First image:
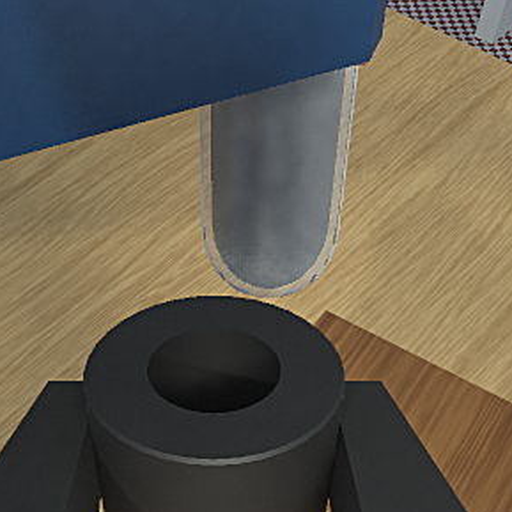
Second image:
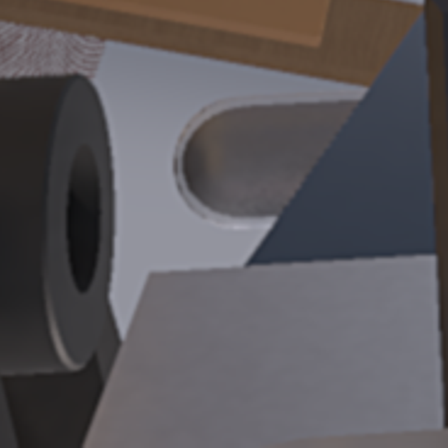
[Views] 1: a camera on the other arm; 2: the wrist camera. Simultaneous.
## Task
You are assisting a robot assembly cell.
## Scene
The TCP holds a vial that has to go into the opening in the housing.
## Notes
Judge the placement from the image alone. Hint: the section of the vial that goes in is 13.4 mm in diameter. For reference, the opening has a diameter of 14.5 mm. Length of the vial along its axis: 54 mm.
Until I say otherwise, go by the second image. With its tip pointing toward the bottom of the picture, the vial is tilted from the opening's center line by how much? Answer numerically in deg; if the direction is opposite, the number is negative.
0
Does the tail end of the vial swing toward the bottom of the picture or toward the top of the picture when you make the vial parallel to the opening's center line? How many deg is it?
0 degrees
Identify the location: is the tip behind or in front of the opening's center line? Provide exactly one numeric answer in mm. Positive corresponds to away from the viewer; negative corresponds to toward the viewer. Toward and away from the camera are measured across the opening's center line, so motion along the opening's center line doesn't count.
+4.6
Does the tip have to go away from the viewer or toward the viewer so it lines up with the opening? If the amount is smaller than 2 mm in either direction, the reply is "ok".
Toward
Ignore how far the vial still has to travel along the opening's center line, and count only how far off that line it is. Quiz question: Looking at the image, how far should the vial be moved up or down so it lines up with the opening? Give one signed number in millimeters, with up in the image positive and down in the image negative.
-4.6 mm
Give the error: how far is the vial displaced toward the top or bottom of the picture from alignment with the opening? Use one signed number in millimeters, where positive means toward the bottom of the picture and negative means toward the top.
-4.6 mm
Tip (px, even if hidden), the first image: (266, 286)
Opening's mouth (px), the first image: (214, 367)
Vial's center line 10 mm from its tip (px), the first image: (271, 196)
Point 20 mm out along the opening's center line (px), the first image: (213, 195)
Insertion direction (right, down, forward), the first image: [0.00, 0.70, 0.71]
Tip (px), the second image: (175, 165)
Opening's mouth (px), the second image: (84, 217)
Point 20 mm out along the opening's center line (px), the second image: (286, 205)
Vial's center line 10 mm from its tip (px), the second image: (272, 160)
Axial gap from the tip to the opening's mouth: 8.2 mm
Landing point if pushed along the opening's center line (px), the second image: (95, 170)
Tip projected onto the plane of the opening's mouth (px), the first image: (263, 348)
